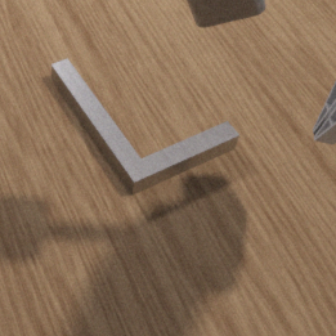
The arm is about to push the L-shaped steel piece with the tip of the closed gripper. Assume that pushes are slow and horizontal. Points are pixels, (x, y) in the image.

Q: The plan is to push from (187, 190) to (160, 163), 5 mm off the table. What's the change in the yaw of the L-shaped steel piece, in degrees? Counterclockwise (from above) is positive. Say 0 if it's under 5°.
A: 0
